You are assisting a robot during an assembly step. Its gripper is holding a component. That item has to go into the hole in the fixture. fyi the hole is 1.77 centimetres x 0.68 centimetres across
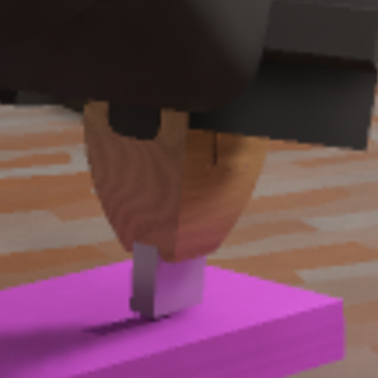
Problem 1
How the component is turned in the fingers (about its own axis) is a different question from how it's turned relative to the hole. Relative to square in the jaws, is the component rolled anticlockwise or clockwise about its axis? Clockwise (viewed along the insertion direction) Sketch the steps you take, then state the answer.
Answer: Across its tip, its midline runs from [155, 304] to [178, 311]
Square in the fingers, that would run from [153, 305] to [180, 309]
So it's rolled about 21° clockwise
=> Clockwise
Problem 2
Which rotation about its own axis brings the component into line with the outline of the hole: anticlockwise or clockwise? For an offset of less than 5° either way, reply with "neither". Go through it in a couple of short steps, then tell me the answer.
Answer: Across its tip, its midline runs from [155, 304] to [178, 311]
Matched to the hole, that would run from [158, 304] to [175, 311]
So it's rolled about 16° anticlockwise
=> Clockwise
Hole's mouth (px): [126, 322]
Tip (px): [166, 307]
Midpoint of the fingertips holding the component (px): [185, 90]
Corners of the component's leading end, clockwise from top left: [131, 311], [178, 297], [201, 304], [154, 318]
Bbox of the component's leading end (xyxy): [131, 297, 201, 318]
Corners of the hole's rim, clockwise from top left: [82, 328], [151, 310], [169, 316], [101, 334]
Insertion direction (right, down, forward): [0.04, 0.96, 0.28]
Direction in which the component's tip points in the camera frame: [-0.10, 0.96, 0.28]
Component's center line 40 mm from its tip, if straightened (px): [153, 120]
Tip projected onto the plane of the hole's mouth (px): [167, 318]
